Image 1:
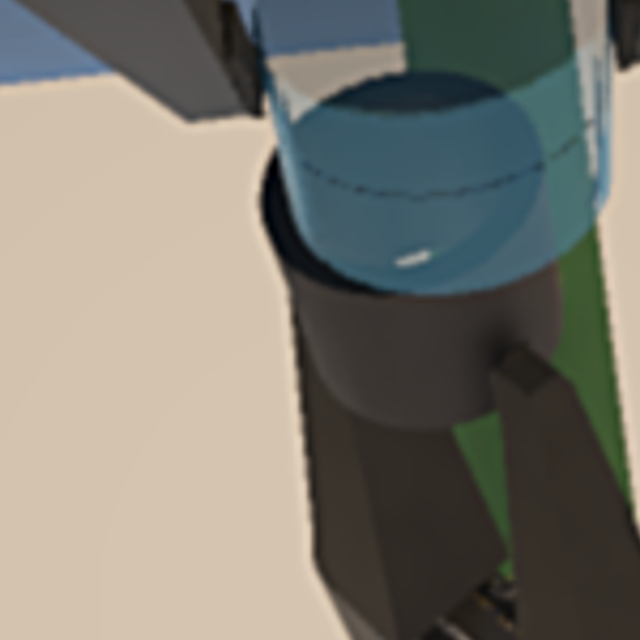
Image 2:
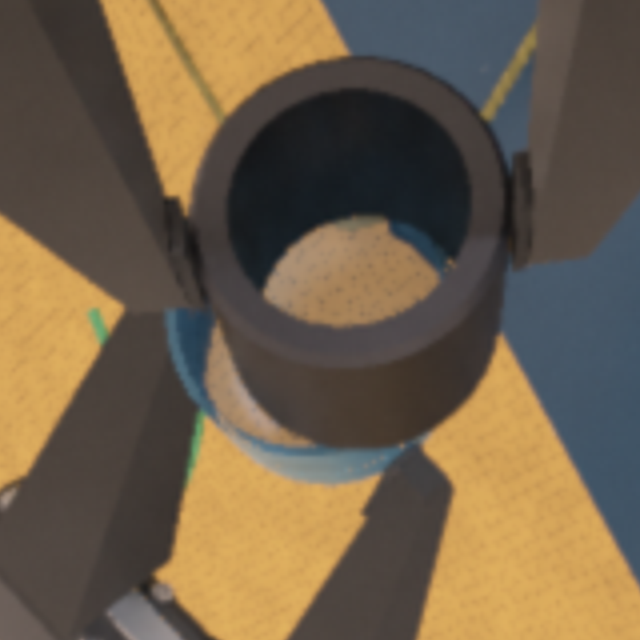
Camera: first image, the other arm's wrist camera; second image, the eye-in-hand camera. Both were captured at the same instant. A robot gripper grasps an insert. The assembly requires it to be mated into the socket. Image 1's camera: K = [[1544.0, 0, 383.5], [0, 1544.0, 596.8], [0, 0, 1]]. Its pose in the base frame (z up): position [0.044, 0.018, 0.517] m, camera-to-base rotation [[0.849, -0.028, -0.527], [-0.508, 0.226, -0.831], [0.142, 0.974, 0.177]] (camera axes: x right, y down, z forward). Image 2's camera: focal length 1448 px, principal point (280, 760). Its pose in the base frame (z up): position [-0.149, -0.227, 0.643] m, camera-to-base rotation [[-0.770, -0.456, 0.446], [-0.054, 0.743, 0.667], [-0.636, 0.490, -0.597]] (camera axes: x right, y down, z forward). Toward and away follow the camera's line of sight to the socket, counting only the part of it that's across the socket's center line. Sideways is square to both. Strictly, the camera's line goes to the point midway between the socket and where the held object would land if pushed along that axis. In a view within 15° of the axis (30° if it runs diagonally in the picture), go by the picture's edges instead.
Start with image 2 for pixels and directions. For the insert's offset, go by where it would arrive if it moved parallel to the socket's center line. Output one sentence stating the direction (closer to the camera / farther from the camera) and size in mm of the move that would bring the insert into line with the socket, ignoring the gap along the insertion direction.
Move it 4.5 mm farther from the camera.
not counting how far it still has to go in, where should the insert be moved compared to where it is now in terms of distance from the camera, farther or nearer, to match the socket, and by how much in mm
farther, 4.5 mm
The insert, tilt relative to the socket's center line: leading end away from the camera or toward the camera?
toward
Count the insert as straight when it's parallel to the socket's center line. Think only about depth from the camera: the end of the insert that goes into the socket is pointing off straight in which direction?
Toward the camera
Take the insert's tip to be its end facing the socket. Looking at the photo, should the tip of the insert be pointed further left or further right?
It should be pointed further right.
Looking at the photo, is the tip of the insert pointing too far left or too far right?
It's pointing too far left.
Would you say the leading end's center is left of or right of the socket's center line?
right
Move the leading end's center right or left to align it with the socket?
left
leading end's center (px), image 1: (398, 178)
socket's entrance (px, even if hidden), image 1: (450, 177)
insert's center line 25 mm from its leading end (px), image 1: (432, 305)
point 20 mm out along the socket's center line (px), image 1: (465, 299)
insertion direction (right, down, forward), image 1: [-0.13, -0.55, -0.82]
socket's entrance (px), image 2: (309, 309)
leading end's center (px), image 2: (362, 316)
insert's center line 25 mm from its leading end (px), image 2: (350, 225)
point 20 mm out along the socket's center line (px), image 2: (286, 262)
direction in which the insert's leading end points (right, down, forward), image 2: [0.11, 0.09, 0.99]
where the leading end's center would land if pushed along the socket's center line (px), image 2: (364, 322)
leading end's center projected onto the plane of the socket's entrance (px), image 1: (396, 161)
